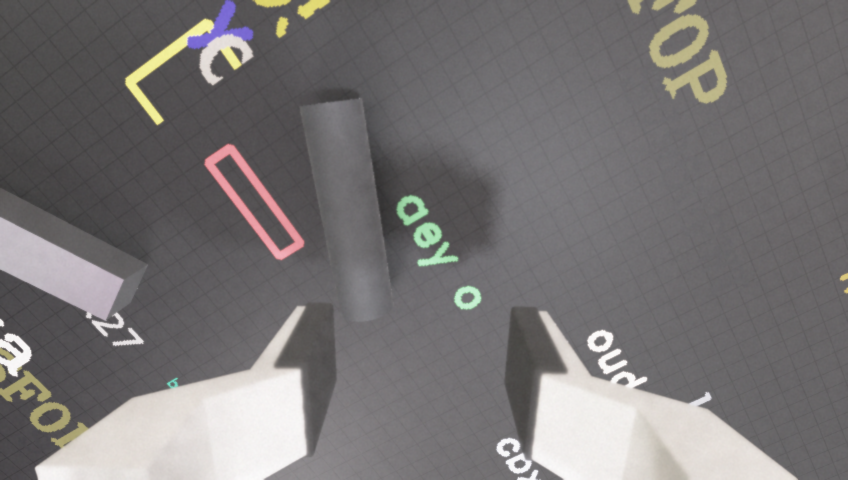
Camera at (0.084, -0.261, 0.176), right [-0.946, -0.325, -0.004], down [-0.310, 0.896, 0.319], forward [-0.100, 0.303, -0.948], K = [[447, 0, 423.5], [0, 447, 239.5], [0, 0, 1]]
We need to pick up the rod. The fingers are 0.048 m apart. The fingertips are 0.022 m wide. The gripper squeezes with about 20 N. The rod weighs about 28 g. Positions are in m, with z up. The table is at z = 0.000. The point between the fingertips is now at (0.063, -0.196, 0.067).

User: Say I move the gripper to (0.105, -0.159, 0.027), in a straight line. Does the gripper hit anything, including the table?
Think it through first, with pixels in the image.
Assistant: Path of the gripper's tip: (421, 344) to (286, 338)
Height above the table: 0.067 m to 0.027 m
Nothing is in the way.
Answer: No.

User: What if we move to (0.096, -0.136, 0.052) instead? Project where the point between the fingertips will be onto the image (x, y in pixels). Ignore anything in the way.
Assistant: (274, 438)

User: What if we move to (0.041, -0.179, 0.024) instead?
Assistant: (462, 338)

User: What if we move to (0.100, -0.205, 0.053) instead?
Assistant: (313, 259)

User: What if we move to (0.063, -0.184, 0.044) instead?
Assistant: (410, 336)

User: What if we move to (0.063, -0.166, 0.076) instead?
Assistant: (385, 452)

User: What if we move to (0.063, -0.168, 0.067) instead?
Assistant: (390, 423)
